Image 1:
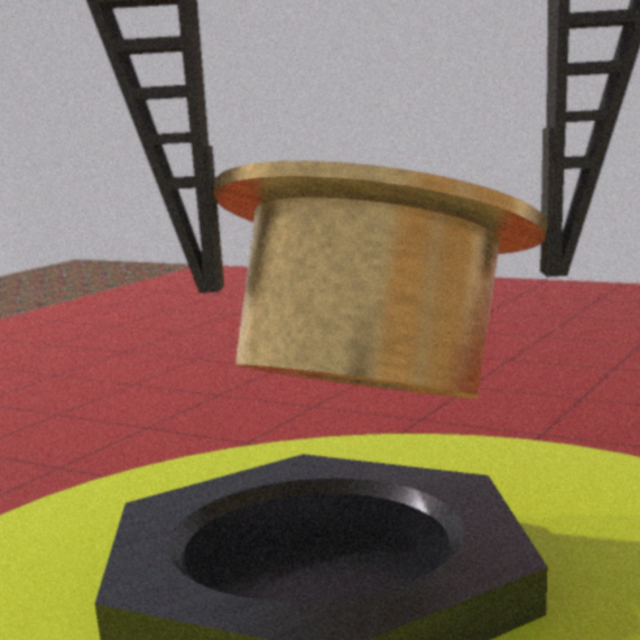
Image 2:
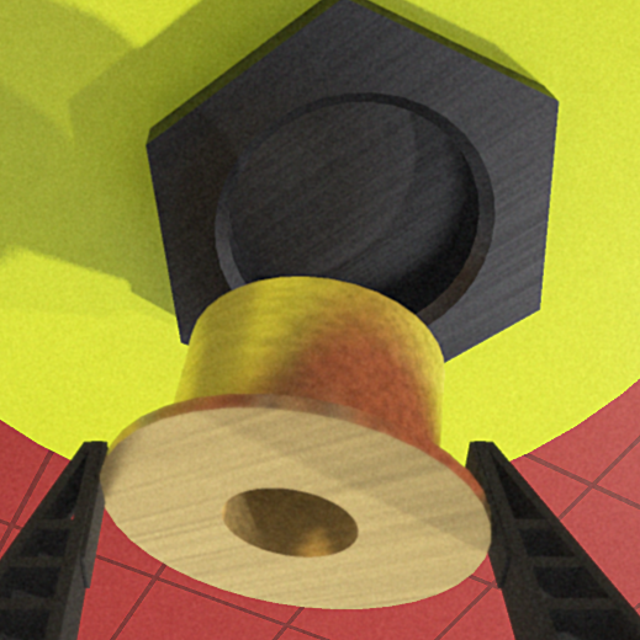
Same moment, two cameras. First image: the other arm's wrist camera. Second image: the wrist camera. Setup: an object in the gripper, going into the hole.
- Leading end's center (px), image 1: [356, 381]
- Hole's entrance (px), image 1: [315, 531]
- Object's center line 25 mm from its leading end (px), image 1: [378, 218]
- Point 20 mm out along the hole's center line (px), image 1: [307, 403]
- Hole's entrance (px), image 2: [354, 232]
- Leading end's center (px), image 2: [314, 366]
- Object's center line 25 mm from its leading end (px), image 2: [291, 513]
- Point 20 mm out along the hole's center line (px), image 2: [368, 293]
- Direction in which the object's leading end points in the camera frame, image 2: [0.17, -0.78, 0.60]
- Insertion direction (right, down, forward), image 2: [0.00, -0.57, 0.82]
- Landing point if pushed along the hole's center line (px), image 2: [307, 302]
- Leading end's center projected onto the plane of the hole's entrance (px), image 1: [361, 497]
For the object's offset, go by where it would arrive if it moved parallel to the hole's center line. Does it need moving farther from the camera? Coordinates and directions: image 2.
No.
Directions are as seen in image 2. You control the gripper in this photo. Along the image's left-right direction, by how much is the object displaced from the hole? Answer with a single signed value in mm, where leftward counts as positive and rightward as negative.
+9 mm
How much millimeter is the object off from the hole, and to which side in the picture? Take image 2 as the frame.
9 mm to the left
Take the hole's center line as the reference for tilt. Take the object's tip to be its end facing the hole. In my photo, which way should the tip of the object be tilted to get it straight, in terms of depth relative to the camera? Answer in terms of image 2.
Away from the camera
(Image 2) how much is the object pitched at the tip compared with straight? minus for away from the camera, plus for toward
+16°
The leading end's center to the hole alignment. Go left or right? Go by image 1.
Left
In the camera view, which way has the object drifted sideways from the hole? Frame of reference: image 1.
To the right
